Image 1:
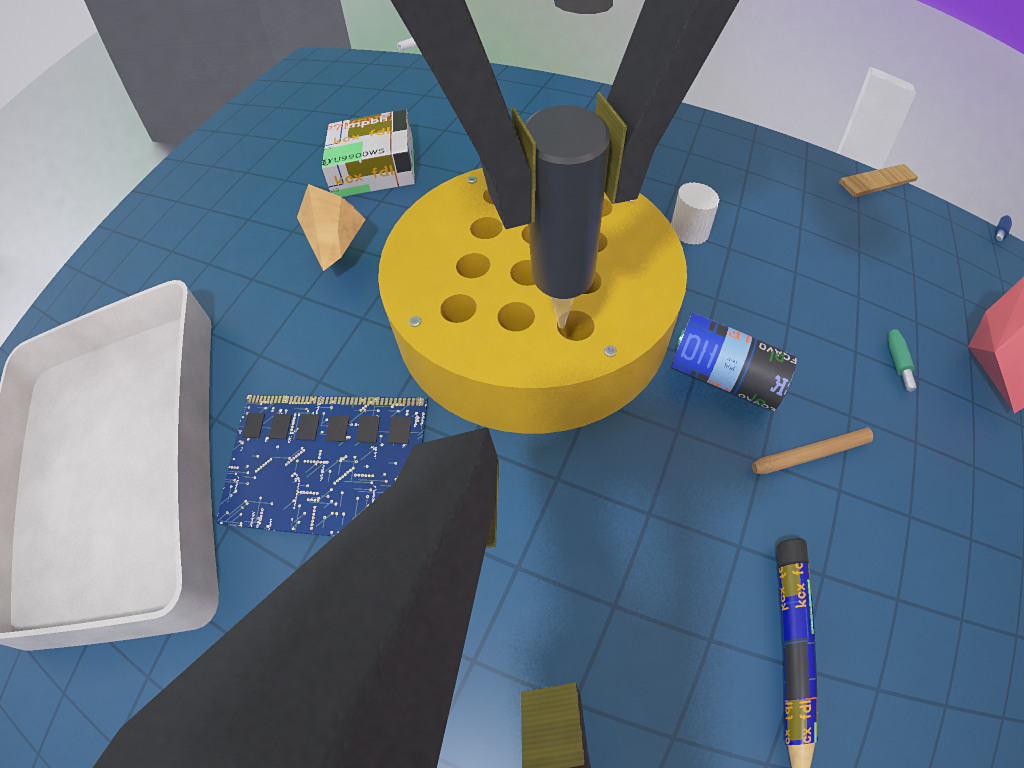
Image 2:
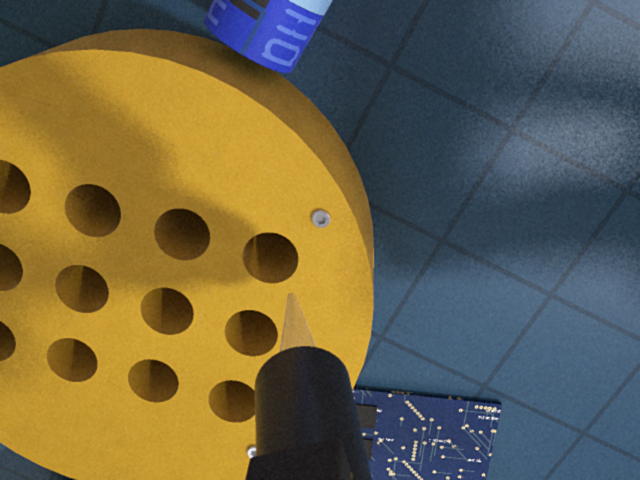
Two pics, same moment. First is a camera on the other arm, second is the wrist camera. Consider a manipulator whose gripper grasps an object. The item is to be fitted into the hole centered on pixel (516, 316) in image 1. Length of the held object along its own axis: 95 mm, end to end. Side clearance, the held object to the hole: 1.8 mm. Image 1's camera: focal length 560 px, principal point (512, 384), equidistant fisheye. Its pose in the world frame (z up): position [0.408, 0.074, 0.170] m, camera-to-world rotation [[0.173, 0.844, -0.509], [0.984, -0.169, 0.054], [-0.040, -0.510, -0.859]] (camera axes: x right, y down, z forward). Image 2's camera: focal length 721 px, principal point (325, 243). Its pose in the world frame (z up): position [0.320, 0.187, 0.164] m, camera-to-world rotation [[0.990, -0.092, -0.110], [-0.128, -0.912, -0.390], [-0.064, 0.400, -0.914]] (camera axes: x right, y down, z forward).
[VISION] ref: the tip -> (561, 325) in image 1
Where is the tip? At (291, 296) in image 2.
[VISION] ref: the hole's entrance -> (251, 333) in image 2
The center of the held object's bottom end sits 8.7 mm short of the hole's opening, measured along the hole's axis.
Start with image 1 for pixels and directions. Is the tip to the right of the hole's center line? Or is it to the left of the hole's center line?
Right

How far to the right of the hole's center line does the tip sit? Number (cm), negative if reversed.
1.71

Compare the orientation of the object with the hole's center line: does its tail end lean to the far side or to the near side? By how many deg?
10 deg to the near side

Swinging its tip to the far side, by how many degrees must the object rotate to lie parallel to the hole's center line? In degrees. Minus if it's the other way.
-10

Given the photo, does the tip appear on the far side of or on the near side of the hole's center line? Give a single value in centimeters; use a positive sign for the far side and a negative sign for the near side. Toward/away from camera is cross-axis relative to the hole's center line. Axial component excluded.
-1.11

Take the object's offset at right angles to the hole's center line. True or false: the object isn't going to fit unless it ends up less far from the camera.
False

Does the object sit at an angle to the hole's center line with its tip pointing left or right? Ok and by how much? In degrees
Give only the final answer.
1 deg right

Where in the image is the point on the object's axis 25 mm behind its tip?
(562, 290)

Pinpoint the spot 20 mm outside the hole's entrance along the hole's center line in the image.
(514, 282)

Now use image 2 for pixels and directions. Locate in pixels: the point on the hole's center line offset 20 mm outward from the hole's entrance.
(238, 375)

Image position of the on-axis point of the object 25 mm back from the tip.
(298, 353)

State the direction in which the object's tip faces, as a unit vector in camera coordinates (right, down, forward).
[-0.10, -0.43, 0.90]

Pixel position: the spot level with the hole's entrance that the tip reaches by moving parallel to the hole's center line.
(295, 280)

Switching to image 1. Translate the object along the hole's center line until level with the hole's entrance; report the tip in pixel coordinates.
(560, 339)
